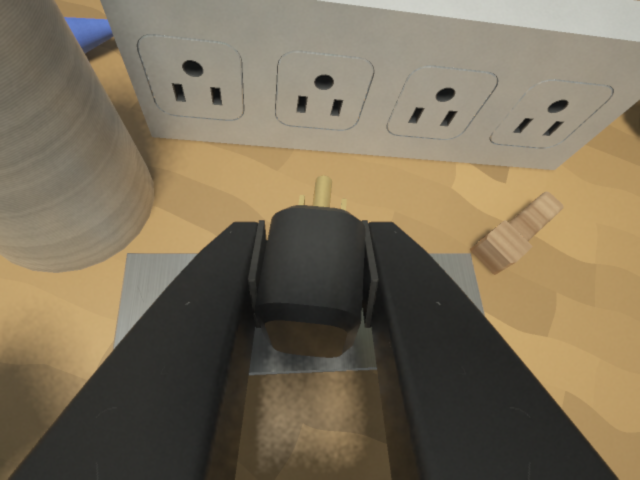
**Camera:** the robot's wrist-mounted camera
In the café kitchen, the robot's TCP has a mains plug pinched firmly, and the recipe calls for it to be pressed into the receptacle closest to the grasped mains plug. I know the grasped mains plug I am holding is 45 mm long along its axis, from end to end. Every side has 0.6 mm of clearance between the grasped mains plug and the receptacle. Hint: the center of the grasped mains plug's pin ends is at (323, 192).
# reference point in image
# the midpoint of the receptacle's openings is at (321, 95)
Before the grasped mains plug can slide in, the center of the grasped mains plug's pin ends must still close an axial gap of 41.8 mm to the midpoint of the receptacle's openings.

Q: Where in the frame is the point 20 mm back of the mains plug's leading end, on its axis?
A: (316, 251)
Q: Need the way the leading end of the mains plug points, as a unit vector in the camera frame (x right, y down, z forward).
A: [0.11, -0.87, 0.47]
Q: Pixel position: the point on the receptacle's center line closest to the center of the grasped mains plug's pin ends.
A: (322, 198)
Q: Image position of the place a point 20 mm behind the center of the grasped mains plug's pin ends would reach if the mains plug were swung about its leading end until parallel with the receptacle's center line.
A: (324, 254)
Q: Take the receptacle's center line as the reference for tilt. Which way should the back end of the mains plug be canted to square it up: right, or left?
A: It should be canted right.
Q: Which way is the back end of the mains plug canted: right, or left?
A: It's canted left.
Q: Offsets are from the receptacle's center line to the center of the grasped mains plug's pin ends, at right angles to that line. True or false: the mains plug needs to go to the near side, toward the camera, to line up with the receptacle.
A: False
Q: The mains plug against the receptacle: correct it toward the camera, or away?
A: away
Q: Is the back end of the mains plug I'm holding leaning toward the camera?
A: Yes.
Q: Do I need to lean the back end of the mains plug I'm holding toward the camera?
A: No.
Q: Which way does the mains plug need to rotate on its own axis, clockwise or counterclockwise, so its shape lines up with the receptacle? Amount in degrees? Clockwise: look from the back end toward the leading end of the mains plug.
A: 7.4 degrees clockwise
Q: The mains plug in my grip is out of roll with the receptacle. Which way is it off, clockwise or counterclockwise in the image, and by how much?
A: Counterclockwise, by 7.4°.
